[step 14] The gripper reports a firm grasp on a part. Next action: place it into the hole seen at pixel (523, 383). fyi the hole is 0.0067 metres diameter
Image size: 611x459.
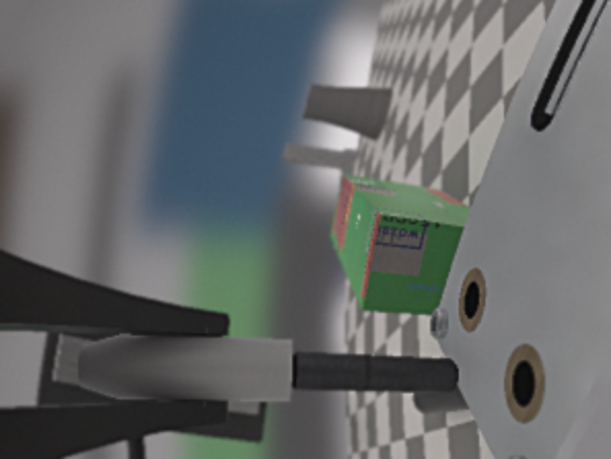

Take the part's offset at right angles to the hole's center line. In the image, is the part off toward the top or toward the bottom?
Top
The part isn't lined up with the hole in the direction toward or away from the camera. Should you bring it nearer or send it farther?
Nearer
